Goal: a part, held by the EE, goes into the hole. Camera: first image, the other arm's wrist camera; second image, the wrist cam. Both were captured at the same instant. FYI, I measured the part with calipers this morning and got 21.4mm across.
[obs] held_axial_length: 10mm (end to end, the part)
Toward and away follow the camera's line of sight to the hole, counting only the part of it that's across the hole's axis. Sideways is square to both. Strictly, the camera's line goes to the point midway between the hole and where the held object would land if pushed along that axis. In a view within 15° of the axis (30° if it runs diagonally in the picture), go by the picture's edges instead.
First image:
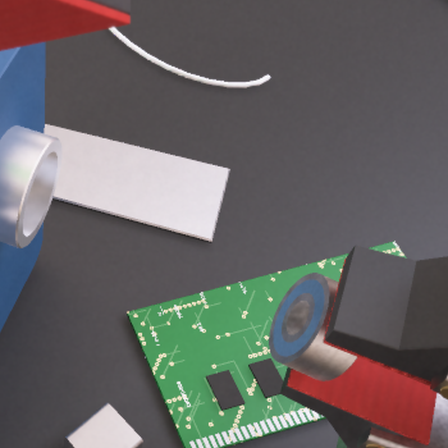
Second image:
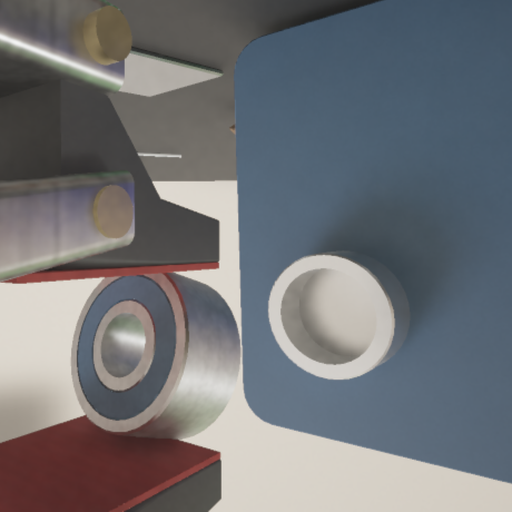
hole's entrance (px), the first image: (40, 194)
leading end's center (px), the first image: (297, 317)
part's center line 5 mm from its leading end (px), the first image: (318, 326)
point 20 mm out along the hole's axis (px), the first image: (118, 220)
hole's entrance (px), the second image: (325, 316)
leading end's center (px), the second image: (175, 356)
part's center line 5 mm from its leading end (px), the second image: (149, 350)
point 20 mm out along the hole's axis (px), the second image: (283, 330)
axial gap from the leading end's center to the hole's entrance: 64 mm
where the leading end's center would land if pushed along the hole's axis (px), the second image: (354, 300)
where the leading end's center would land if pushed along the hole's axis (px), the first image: (30, 223)
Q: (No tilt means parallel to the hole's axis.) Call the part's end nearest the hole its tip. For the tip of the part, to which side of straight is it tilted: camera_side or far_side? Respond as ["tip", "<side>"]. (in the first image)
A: ["tip", "camera_side"]
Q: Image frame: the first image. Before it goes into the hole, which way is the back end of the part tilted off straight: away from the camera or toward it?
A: The back end is tilted 19° away from the camera.
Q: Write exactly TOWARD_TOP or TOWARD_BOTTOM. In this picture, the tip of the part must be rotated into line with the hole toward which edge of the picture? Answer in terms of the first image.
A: TOWARD_BOTTOM
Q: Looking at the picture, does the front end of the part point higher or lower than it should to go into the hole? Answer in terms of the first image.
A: higher
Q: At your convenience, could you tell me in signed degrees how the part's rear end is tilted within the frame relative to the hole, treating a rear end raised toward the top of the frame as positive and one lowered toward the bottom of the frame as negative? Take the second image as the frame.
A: +20°
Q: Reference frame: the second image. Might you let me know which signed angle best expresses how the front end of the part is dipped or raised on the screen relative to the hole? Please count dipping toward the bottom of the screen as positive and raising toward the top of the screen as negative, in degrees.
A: +20°
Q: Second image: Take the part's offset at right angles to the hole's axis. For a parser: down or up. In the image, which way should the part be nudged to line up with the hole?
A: down
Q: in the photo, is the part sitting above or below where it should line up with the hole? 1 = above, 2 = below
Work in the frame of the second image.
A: 1
